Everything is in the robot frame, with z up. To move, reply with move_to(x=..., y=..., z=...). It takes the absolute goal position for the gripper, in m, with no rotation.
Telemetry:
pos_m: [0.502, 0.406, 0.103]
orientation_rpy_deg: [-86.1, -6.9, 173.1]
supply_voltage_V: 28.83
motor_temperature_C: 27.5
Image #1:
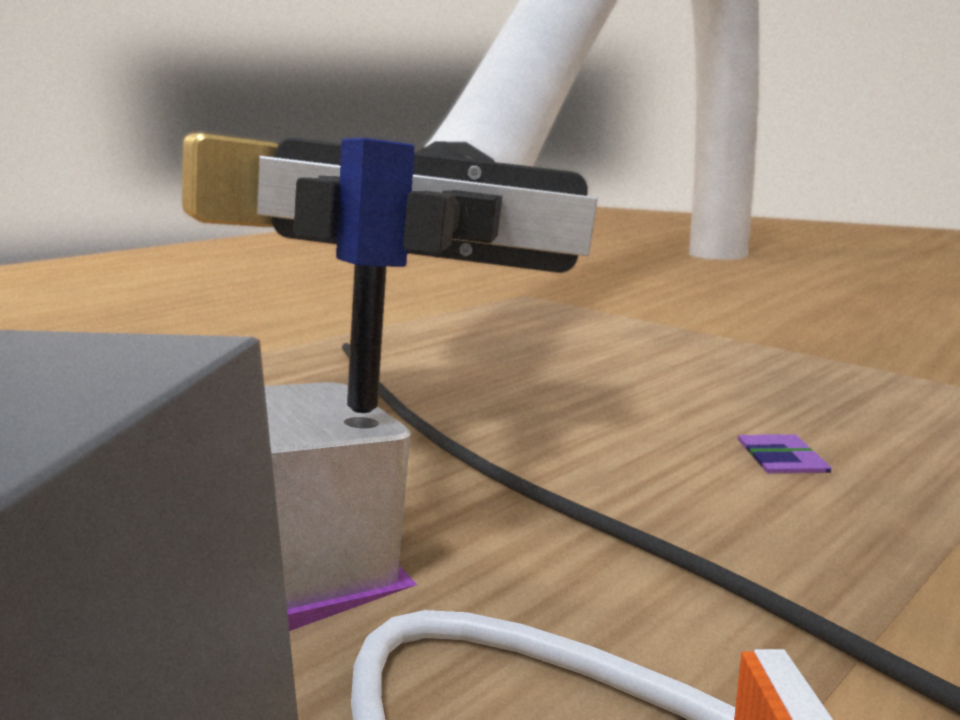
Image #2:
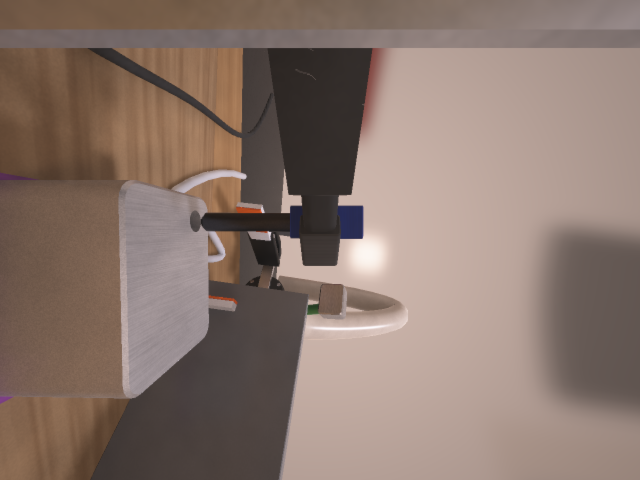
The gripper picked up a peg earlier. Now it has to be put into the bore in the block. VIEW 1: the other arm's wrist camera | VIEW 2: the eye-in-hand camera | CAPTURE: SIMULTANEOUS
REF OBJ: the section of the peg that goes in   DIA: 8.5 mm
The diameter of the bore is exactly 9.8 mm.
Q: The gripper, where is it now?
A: [0.502, 0.406, 0.103]

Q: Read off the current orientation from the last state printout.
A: [-86.1, -6.9, 173.1]
